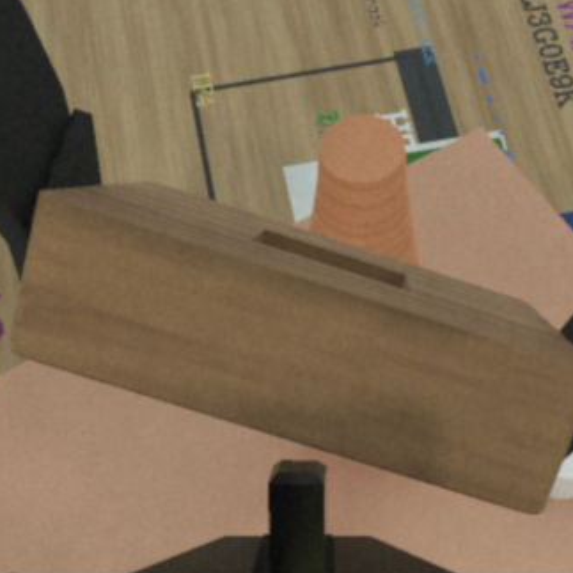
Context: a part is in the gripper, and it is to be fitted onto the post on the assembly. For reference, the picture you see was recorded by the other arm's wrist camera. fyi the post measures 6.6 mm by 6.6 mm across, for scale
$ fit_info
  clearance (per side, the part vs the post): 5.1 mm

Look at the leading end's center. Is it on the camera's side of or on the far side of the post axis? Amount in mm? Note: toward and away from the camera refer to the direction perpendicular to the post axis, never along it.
Camera's side, 4 mm

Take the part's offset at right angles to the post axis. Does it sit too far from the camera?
No.

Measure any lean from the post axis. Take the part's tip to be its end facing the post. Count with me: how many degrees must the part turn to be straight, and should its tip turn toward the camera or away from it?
2 degrees, away from the camera.

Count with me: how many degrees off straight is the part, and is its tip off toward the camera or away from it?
2 degrees, toward the camera.

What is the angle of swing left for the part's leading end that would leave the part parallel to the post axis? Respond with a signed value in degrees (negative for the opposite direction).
-17

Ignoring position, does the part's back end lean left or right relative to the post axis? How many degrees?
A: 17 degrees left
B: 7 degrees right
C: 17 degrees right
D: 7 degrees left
C
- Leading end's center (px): x=296, y=381
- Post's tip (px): x=297, y=465
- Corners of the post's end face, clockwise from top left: x=281, y=459, x=317, y=460, x=315, y=472, x=278, y=471
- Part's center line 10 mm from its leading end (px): x=322, y=294
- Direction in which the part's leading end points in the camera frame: [-0.29, 0.90, 0.33]
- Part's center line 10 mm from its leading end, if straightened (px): x=295, y=291
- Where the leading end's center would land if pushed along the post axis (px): x=297, y=478
